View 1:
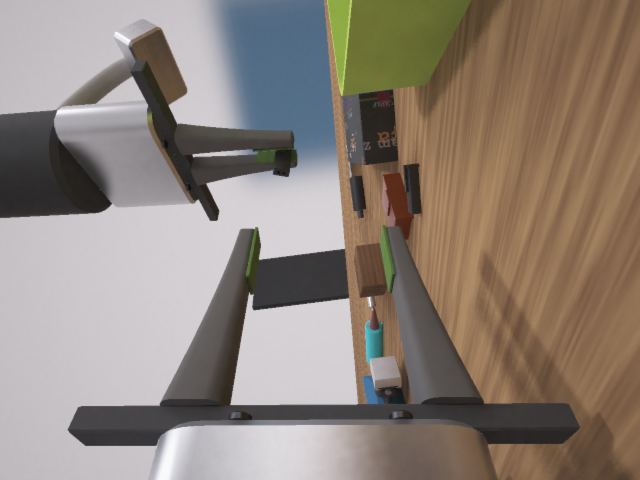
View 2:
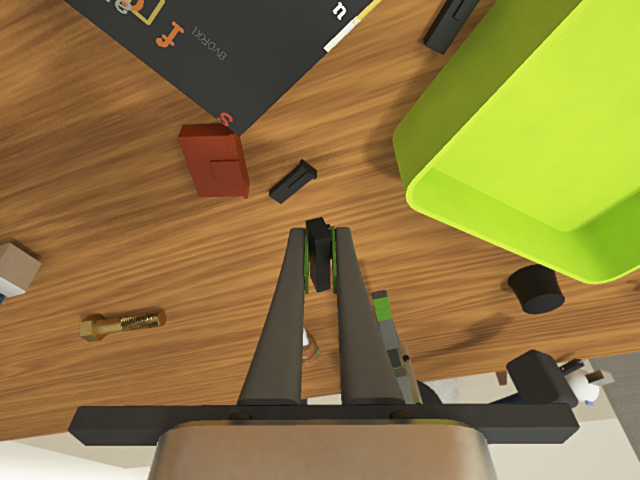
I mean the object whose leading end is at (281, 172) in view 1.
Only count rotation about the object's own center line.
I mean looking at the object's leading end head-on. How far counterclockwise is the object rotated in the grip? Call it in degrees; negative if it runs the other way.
-19
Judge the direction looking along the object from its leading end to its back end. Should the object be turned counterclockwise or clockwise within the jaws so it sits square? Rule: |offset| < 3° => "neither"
Counterclockwise
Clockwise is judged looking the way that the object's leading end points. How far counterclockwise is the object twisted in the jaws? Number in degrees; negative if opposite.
19
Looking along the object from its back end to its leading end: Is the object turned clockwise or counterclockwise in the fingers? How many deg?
Counterclockwise, 19°
